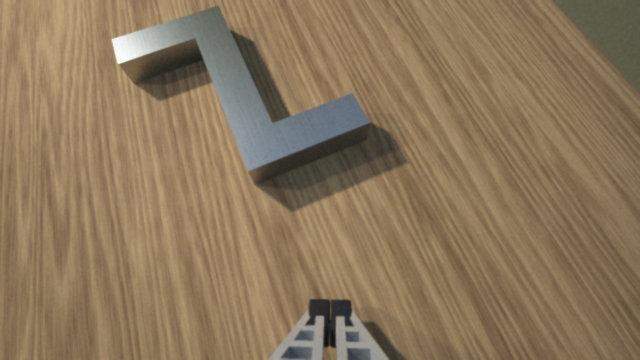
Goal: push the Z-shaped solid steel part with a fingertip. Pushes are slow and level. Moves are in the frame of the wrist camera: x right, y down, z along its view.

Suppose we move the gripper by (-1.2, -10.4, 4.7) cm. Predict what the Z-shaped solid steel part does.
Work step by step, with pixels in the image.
The push goes from (330, 307) to (307, 101).
In the image, it goes mostly up.
The center of mass is at (235, 88).
The push's line passes right of the center of mass.
Pushing up, right of the center of mass, turns it counterclockwise.
Answer: It slides, and turns counterclockwise by about 15° (seen from above).
